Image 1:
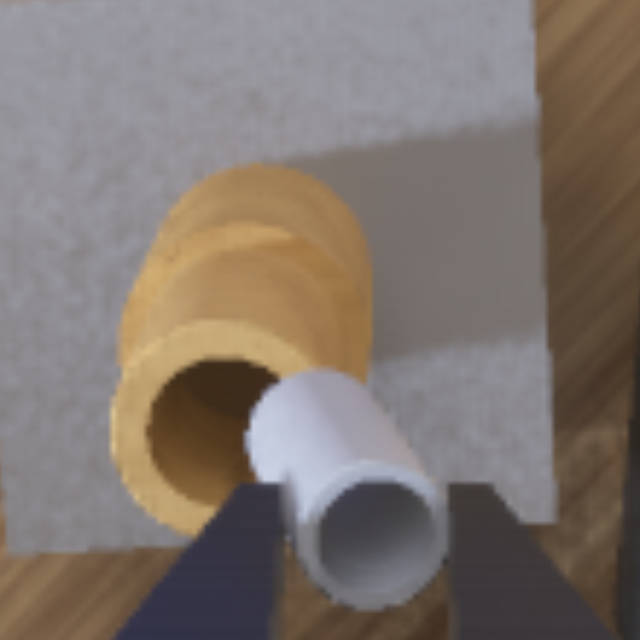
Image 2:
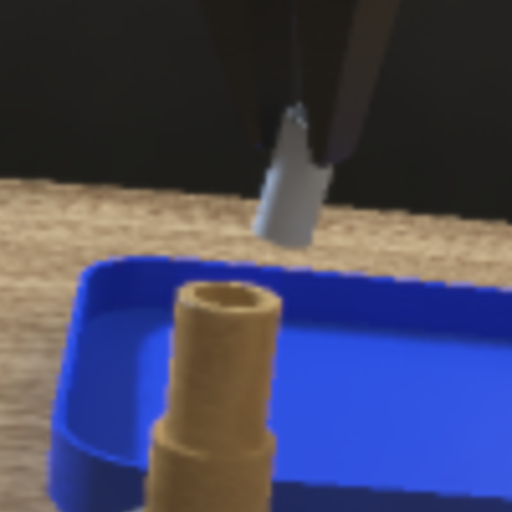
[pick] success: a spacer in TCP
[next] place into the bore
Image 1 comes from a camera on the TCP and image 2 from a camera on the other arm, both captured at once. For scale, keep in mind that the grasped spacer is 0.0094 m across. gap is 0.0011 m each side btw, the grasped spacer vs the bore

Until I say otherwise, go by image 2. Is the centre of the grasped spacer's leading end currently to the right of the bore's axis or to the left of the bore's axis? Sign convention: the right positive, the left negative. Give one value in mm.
7
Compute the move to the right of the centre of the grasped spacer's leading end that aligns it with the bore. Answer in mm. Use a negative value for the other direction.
-7
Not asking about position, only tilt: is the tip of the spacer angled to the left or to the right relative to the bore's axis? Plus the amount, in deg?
left, 8°
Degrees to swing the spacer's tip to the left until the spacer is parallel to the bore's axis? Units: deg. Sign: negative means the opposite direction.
-8
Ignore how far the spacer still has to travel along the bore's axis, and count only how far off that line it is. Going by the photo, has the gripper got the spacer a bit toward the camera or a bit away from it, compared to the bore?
A bit toward the camera, 2 mm.
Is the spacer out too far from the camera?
No
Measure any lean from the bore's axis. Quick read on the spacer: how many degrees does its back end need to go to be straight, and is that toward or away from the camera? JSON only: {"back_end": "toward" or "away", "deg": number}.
{"back_end": "away", "deg": 7}
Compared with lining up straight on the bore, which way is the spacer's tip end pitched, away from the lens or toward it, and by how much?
Away from the lens, 7°
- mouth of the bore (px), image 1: (226, 433)
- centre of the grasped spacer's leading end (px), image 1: (316, 437)
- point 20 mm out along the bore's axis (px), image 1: (206, 525)
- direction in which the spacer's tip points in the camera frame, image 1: [-0.19, -0.23, 0.95]
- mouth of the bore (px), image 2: (229, 296)
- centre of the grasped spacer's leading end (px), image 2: (282, 235)
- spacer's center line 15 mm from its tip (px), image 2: (306, 148)
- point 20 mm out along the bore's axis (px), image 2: (242, 175)
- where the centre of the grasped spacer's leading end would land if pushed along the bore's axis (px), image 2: (274, 305)
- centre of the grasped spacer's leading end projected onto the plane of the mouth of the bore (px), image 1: (320, 389)
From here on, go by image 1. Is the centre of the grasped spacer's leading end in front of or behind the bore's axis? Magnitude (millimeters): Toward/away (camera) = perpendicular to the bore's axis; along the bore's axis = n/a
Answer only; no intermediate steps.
in front, 4 mm
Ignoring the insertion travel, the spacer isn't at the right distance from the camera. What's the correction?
Move it farther from the camera.
